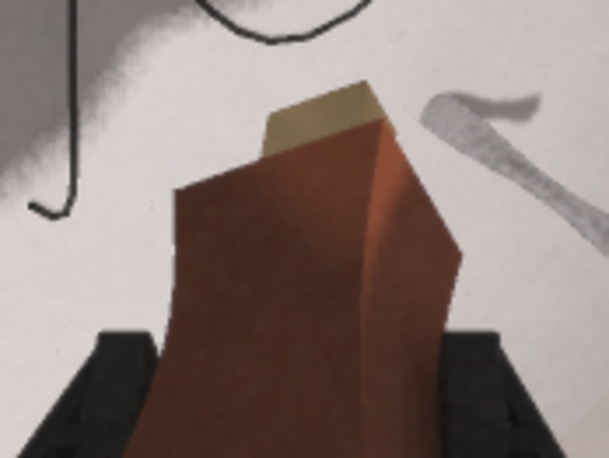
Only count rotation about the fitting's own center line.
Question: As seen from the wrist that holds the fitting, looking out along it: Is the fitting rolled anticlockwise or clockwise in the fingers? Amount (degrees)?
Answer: Anticlockwise, 25°
